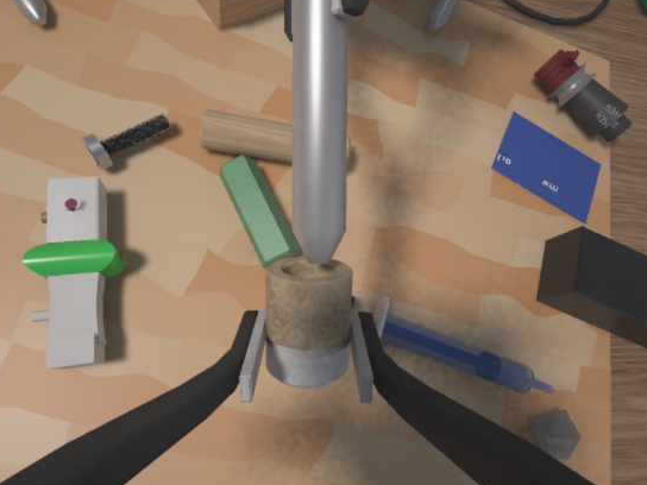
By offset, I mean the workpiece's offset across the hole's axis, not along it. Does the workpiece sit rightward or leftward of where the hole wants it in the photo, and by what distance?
Rightward, 1.9 mm

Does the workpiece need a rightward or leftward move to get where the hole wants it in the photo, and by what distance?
Leftward, 1.9 mm

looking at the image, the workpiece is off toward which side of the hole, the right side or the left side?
the right side

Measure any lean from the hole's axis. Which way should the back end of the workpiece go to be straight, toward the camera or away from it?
Toward the camera, by 10°.

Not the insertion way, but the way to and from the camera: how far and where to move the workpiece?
3.0 mm farther from the camera
